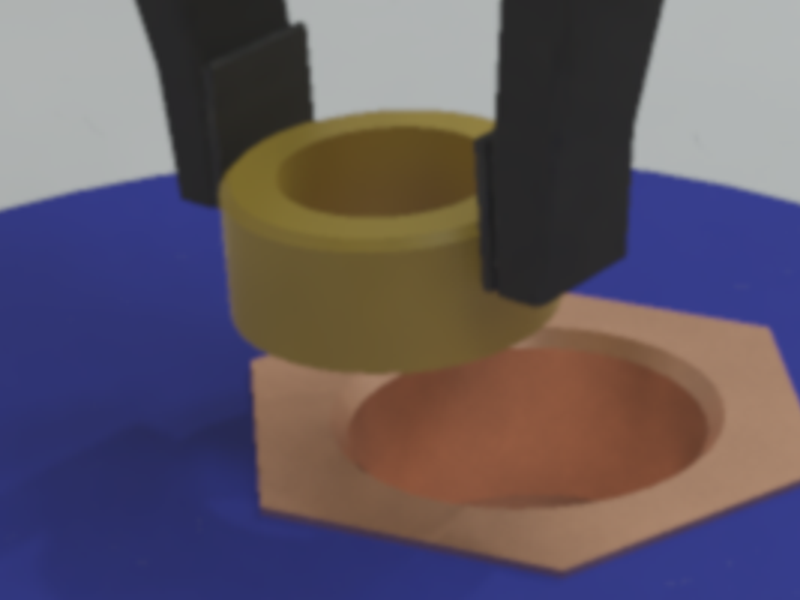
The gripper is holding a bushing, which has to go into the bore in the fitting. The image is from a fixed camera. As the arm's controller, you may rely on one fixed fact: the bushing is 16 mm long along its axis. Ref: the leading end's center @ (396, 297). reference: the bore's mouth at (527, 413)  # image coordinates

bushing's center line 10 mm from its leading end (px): (391, 220)
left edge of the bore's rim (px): (346, 418)
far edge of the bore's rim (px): (521, 333)
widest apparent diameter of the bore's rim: 361 px
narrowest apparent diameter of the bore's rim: 166 px
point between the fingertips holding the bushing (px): (396, 225)
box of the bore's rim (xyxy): [347, 333, 708, 500]
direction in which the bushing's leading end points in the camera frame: [0.06, 0.89, 0.46]
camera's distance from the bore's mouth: 37.8 cm
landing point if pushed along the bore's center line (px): (401, 409)
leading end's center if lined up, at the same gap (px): (524, 301)

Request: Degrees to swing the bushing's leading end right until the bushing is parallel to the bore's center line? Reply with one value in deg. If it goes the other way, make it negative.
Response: -2

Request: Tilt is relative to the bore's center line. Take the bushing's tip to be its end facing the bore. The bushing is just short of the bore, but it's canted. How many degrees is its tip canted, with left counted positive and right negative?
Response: -2°

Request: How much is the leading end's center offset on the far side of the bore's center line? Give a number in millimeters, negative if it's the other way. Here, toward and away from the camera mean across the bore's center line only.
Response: 2.0

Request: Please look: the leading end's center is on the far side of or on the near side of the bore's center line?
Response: far side
